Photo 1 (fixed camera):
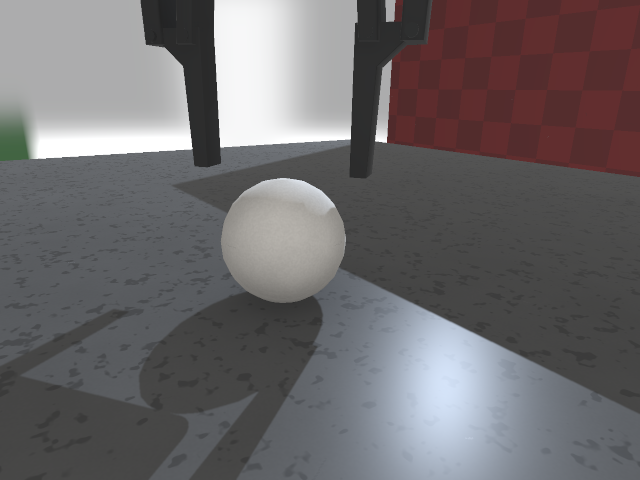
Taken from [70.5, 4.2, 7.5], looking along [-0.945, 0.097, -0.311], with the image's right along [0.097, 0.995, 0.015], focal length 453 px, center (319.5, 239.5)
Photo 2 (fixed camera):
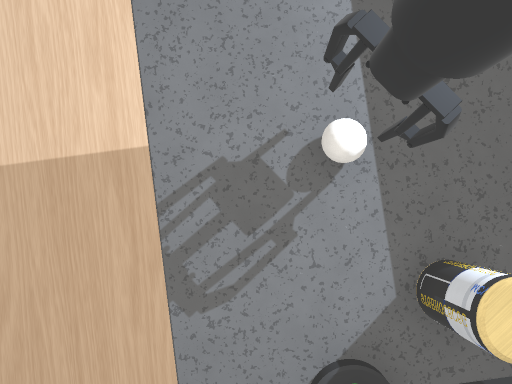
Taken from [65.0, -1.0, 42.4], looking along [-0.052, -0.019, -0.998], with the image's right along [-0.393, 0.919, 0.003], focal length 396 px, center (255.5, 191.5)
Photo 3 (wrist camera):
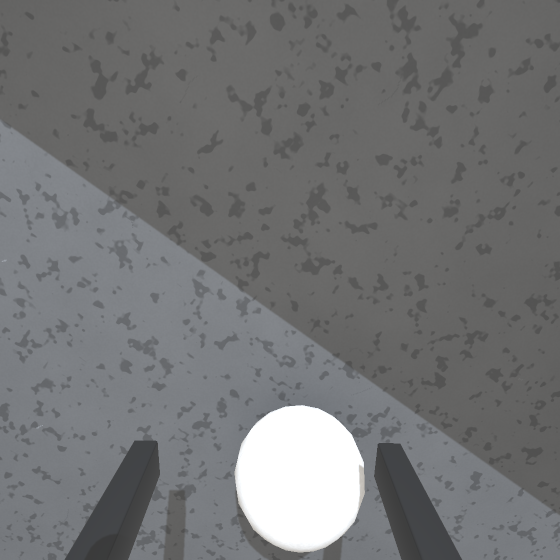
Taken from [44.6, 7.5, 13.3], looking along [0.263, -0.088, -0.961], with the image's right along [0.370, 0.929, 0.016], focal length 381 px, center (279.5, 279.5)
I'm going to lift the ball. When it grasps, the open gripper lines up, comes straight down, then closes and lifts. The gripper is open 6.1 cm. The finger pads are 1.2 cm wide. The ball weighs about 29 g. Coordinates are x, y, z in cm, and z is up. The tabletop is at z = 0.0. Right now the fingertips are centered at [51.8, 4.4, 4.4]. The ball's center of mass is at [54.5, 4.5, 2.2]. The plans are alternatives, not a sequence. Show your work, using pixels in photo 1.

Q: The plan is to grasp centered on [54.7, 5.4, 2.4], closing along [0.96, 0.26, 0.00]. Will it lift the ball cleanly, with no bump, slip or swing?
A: Open fingertips: [285, 216] and [342, 265]
Their height above the table: 2.4 cm
Way in: clear.
The fingers overlap it by 2.1 cm from their tips.
Width at the pads: 4.4 cm
Once gripped, the pads press on it about 15° from head-on.
Weight: about 29 g
Center of mass: [284, 240], 0.9 cm horizontally from the middle of where it's gripped
The pads can hold that.
Answer: Yes.

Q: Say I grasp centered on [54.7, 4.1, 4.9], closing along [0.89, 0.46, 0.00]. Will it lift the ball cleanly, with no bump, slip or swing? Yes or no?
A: Open fingertips: [238, 158] and [320, 184]
Their height above the table: 4.9 cm
Way in: clear.
Between the pads: nothing. They close 0.4 cm short of it.
Answer: No

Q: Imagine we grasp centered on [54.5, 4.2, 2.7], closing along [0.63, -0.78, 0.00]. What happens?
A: Open fingertips: [201, 245] and [333, 213]
Their height above the table: 2.7 cm
Way in: clear.
The fingers overlap it by 1.8 cm from their tips.
Width at the pads: 4.3 cm
Once gripped, the pads press on it about 10° from head-on.
Weight: about 29 g
Center of mass: [284, 240], 0.2 cm horizontally from the middle of where it's gripped
The pads can hold that.
Answer: It's held firmly, and lifts cleanly.
